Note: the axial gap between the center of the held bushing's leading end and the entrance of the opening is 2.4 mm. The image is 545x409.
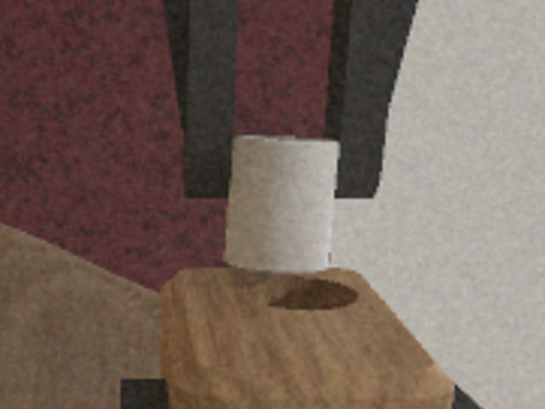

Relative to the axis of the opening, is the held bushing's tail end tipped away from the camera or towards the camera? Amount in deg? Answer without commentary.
away, 6°

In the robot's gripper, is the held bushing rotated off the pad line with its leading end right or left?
left

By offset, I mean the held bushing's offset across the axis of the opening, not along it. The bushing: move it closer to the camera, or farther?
Closer

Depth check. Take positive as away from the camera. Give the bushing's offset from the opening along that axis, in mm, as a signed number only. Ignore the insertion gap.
+3.5

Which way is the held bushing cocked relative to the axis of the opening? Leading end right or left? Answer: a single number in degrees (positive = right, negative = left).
-1

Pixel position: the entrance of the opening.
(299, 292)

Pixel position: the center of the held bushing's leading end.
(275, 263)

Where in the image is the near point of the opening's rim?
(299, 310)

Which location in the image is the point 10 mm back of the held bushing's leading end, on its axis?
(282, 177)

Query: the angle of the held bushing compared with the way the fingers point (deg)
6°

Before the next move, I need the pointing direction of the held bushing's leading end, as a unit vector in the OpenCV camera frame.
[-0.04, 0.97, 0.26]

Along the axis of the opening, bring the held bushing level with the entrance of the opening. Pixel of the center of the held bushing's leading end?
(274, 283)

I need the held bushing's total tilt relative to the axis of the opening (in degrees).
6°
